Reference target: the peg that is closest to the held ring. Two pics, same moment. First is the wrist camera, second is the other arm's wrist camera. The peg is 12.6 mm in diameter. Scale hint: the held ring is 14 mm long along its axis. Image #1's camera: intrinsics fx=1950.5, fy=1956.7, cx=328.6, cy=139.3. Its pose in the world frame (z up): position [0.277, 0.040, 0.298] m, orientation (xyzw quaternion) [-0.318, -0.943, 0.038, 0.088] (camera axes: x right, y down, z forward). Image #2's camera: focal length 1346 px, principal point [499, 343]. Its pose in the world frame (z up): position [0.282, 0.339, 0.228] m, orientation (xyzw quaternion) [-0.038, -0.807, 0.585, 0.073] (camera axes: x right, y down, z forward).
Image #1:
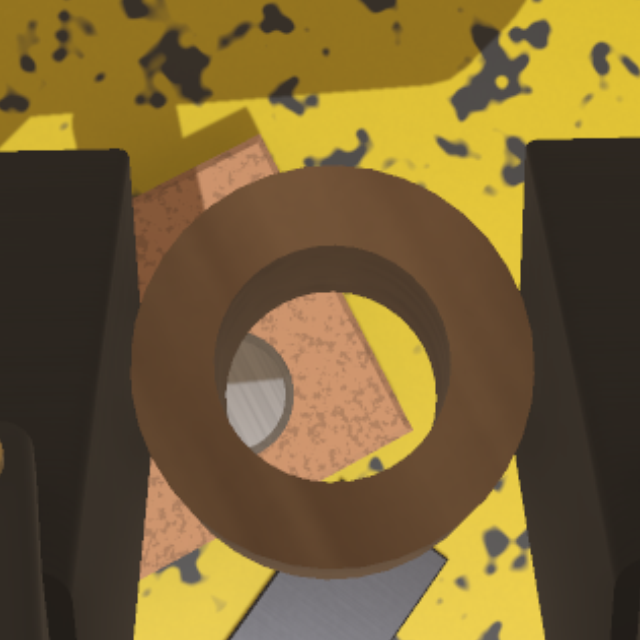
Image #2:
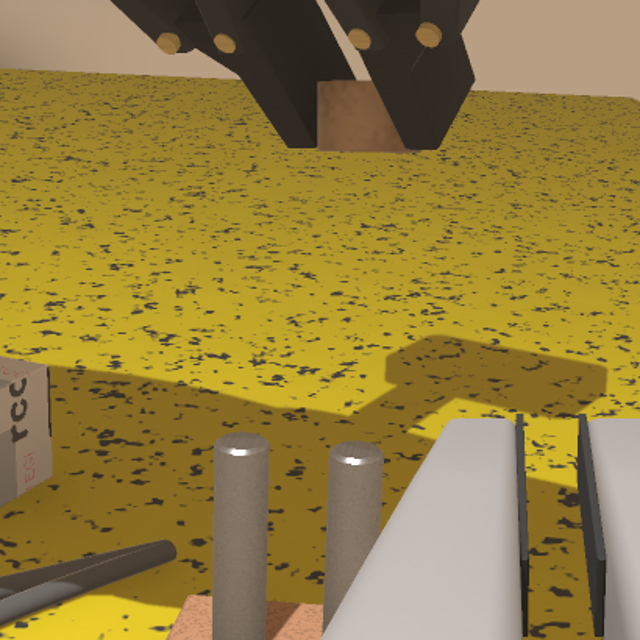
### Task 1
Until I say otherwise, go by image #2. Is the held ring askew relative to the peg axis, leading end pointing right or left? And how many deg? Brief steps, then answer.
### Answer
Leading end at [369, 151]
10 mm back along its center line: [370, 104]
If it were straight, that would be at [372, 105]
The difference has a component of 1.9 px left
At about 4.73 px/mm, that's 1.9 / 4.73 = 0.4 mm
Its tail end leans asin(0.4 / 10) = 2° that way, so its leading end points right
Answer: right, 2 degrees
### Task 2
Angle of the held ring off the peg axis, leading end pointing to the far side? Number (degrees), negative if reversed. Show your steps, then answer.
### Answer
If it were straight, the held ring would be seen about 80° from end-on
It's seen about 91° from end-on
Its tail end leans 91 - 80 = 11° to the far side, so its leading end points to the near side
Answer: -11
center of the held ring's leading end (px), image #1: [331, 395]
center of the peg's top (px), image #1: [230, 395]
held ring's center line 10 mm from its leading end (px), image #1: [332, 373]
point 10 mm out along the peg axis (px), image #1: [240, 395]
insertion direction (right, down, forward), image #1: [-0.14, 0.13, 0.98]
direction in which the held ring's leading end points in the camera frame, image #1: [0.00, 0.26, 0.97]
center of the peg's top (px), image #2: [356, 449]
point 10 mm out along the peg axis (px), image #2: [358, 408]
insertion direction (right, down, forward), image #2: [-0.07, 0.95, 0.31]
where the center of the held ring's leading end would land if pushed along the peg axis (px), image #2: [356, 449]
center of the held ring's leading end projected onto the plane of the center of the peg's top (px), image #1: [230, 395]
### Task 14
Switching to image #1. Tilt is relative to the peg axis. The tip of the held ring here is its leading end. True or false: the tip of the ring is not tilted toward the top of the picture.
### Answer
True
